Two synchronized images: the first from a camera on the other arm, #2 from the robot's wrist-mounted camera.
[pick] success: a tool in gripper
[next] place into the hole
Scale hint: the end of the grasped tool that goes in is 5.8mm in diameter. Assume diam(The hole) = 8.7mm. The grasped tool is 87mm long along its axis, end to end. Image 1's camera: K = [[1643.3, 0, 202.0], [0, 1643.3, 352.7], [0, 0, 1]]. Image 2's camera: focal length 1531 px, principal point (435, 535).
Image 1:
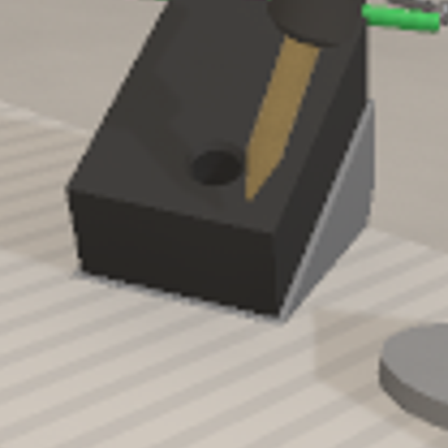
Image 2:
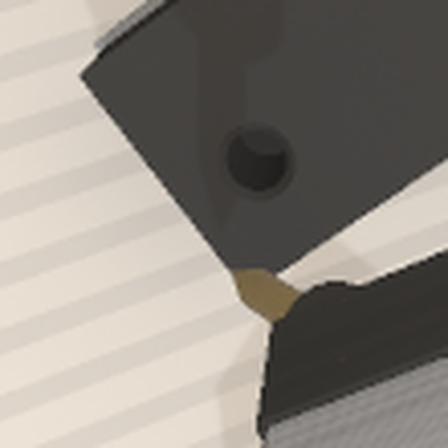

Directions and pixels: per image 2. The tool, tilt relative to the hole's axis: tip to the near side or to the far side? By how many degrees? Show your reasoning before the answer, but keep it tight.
Tip at (234, 274)
10 mm back along its center line: (261, 291)
If it were straight, that would be at (227, 297)
The difference has a component of 12.8 px to the near side
At about 6.94 px/mm, that's 12.8 / 6.94 = 1.8 mm
Its back end leans asin(1.8 / 10) = 10° that way, so its tip points to the far side
So: far side, 10°
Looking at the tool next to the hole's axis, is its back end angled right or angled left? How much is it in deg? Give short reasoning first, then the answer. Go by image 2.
Tip at (234, 274)
10 mm back along its center line: (261, 291)
If it were straight, that would be at (227, 297)
The difference has a component of 30.6 px right
At about 7.42 px/mm, that's 30.6 / 7.42 = 4.1 mm
Its back end leans asin(4.1 / 10) = 24° that way, so its tip points left
So: right, 24°
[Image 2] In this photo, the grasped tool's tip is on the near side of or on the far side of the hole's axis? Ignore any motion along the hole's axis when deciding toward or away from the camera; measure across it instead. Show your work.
Image 2: tip at (234, 274), hole at (256, 162)
Image 1: tip at (248, 198), hole at (215, 163)
Let g be the gap along the axis, d the offset away from image 2's camera, and s the offset to the right in image 2
s ≈ 1.4 mm
In image 2 it looks 15.7 mm out along the axis: 0.26 g + 0.97 d - 0.01 s = 15.7
In image 1 it looks -6.3 mm out along the axis: 0.7 g - 0.69 d + 0.17 s = -6.3
Solving: g = 5.2 mm, d = 14.8 mm
So: far side
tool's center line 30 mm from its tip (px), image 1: (304, 36)
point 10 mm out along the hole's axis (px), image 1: (211, 121)
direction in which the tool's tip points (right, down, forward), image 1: [-0.28, 0.80, 0.54]
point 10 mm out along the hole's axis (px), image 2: (250, 181)
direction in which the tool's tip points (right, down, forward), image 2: [-0.47, -0.38, 0.80]
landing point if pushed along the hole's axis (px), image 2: (237, 262)
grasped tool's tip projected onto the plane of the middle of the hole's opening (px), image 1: (249, 220)
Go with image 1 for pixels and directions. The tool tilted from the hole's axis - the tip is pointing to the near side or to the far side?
near side
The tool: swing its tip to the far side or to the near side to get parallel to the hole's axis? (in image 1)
far side
